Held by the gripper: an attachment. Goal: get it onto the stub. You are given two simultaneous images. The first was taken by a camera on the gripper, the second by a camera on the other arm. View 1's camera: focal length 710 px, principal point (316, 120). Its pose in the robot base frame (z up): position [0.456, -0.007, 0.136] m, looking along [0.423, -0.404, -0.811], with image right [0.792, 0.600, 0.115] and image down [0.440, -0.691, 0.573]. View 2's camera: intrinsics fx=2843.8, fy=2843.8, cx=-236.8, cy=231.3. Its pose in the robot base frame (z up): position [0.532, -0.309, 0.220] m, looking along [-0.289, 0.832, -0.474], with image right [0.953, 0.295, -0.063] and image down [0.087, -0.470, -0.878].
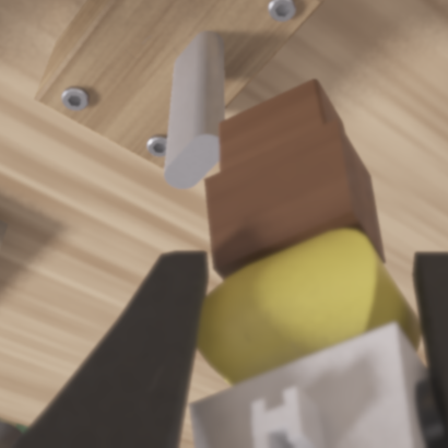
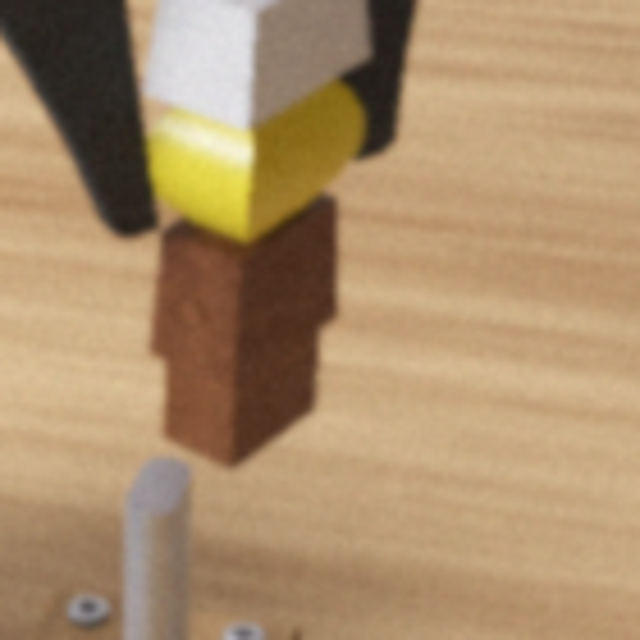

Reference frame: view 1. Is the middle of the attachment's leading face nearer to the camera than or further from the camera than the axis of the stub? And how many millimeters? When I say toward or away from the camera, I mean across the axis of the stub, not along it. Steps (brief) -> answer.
View 1: leading end at (281, 123), stub at (194, 162)
View 2: leading end at (239, 424), stub at (158, 485)
Let g be the gap along the axis, d the offset away from view 1's camera, and s the offset to the right in view 1
s ≈ 12.5 mm
In view 1 it looks -5.9 mm out along the axis: 0.62 g + 0.78 d - 0.08 s = -5.9
In view 2 it looks 6.6 mm out along the axis: 0.83 g - 0.5 d + 0.24 s = 6.6
Solving: g = 0.4 mm, d = -6.6 mm
=> nearer, 6.6 mm
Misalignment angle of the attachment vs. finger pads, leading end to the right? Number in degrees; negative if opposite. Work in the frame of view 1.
-7
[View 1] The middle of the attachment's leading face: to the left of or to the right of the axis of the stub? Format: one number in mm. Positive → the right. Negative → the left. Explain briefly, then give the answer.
Leading end at (281, 123), stub at (194, 162)
Gap along the axis ≈ 0.4 mm
Pushed straight on, it lands at (281, 121)
Its miss has a component of 88.4 px to the right
Scale that way ≈ 7.04 px/mm
Offset = 88.4 / 7.04 = 12.6 mm
=> +12.6
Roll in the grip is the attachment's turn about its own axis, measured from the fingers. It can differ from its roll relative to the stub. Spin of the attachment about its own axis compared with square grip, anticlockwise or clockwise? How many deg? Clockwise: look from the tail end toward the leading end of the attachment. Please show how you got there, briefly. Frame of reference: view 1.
Across its leading end, its midline runs from (233, 145) to (330, 100)
Square in the fingers, that would run from (226, 126) to (335, 119)
So it's rolled about 26° anticlockwise
=> anticlockwise, 26°
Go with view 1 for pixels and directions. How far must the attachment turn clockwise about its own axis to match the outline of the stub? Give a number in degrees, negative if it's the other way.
-23
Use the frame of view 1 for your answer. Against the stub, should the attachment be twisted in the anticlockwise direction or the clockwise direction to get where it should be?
anticlockwise
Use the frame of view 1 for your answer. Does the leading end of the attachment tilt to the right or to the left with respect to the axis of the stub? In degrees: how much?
left, 1°
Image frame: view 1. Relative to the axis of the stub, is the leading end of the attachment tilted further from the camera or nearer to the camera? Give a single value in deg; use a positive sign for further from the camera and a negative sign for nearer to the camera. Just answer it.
-2
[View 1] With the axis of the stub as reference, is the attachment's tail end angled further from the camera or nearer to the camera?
further
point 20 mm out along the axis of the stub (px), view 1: (190, 264)
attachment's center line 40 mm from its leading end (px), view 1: (316, 375)
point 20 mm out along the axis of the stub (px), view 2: (159, 319)
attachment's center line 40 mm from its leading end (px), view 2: (256, 93)
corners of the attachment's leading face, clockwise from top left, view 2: (159, 439), (245, 378), (318, 410), (232, 473)
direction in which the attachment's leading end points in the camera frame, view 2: [0.04, 0.86, 0.51]
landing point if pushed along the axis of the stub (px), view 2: (239, 427)
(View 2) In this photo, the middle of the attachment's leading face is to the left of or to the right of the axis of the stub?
right
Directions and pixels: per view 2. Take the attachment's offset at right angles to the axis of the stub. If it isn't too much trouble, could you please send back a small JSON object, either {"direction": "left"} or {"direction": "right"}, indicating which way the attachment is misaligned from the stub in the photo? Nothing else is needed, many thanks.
{"direction": "right"}
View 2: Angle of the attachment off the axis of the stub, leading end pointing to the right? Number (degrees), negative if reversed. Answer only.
-1
